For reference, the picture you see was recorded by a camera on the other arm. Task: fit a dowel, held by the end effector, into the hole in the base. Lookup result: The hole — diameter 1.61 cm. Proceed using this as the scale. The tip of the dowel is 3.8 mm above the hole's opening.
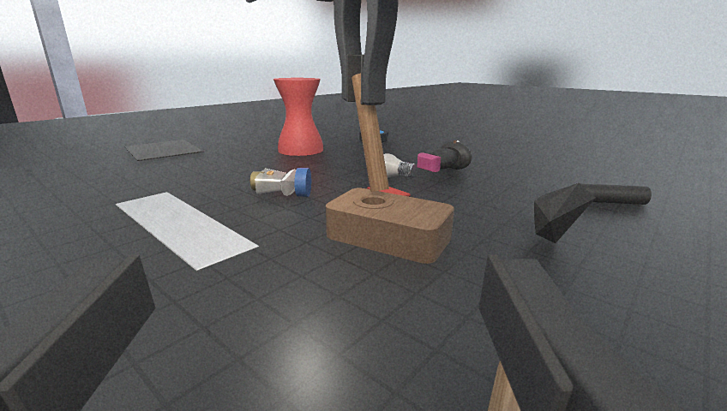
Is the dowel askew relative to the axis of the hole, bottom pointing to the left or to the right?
right
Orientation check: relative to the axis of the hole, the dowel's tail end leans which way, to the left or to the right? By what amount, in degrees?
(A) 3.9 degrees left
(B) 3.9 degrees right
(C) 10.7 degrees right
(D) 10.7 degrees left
D
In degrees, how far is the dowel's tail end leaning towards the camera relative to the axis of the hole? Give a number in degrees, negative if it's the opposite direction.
-19.5
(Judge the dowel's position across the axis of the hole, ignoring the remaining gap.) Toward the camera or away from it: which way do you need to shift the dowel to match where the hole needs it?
Toward
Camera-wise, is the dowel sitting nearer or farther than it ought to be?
farther
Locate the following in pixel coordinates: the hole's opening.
(373, 199)
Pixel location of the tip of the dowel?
(380, 190)
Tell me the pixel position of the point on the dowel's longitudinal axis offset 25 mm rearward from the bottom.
(374, 155)
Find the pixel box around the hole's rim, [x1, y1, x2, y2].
[361, 195, 385, 204]
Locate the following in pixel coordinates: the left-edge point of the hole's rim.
(361, 199)
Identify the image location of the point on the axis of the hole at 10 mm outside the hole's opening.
(373, 186)
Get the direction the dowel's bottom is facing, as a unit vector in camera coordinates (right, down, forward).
[0.16, 0.99, 0.03]
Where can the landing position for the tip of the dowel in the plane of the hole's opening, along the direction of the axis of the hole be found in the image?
(379, 195)
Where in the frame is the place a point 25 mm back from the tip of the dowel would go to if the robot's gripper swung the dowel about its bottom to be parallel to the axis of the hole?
(380, 155)
